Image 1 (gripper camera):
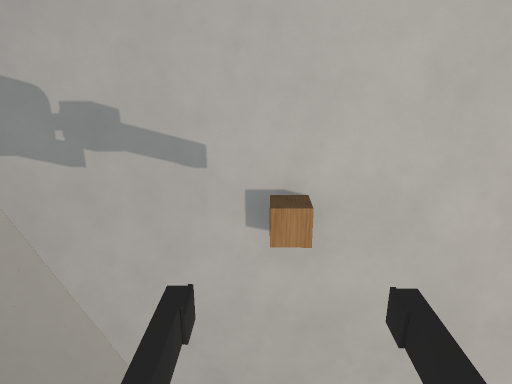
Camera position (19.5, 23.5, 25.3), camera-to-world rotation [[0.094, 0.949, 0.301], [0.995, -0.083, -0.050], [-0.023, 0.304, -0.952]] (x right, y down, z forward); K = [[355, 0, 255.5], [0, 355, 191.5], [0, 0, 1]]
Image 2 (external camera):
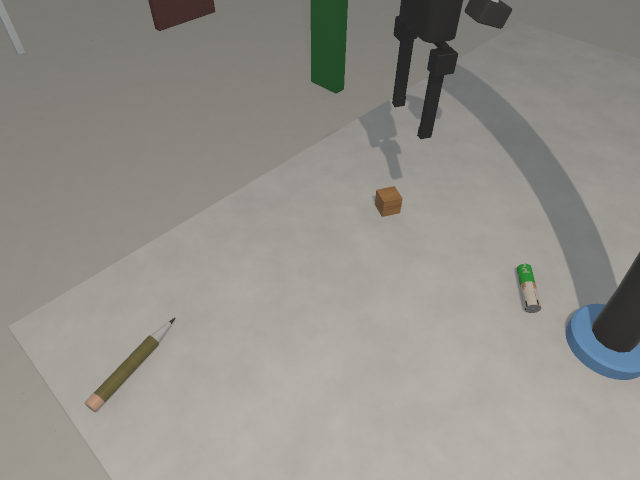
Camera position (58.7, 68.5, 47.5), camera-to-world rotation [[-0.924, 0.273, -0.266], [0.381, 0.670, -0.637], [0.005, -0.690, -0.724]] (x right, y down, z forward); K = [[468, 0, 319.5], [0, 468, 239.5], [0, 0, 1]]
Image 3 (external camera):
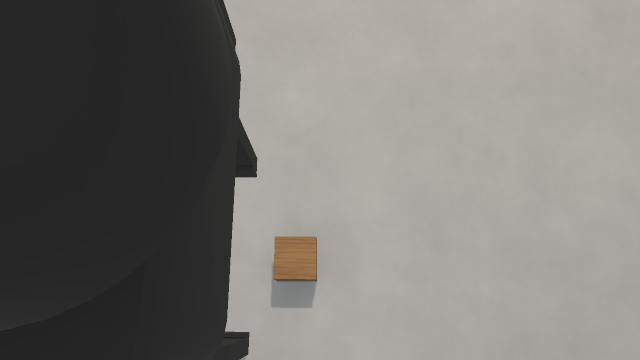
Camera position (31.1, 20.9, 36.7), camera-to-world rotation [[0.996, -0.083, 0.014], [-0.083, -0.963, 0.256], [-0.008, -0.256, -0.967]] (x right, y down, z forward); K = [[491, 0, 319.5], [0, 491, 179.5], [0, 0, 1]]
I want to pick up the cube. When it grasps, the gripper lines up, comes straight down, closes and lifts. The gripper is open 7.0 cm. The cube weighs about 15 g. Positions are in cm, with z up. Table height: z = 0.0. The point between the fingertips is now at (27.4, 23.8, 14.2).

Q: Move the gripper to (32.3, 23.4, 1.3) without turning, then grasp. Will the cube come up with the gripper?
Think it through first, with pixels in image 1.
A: Open fingertips: (230, 255) and (324, 256)
Their height above the table: 1.3 cm
Way in: clear.
Between the pads: nothing. They close 0.7 cm to the side of it.
Answer: No

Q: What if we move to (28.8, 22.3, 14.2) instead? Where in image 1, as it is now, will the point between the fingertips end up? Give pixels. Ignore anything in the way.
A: (253, 338)

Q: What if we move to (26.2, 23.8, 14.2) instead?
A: (288, 275)

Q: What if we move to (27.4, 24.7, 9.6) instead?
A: (302, 244)
